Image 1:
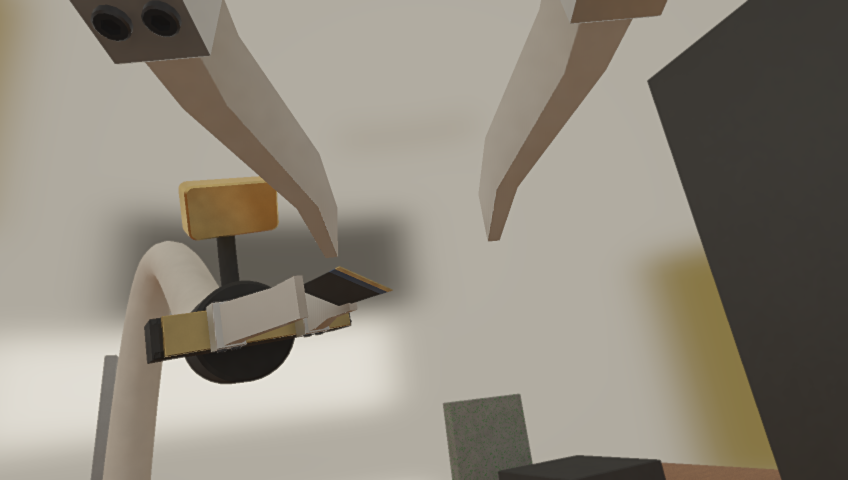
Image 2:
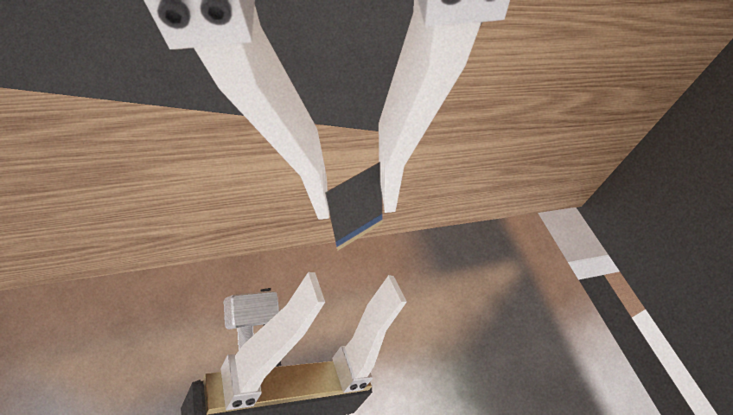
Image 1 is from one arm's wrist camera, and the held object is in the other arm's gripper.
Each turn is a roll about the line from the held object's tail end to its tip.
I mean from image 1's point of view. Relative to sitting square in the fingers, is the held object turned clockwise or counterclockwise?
Clockwise
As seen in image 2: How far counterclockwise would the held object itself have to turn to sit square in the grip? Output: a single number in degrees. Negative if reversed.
-28
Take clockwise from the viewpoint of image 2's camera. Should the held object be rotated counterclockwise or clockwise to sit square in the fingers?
Clockwise
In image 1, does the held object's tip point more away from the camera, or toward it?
Toward
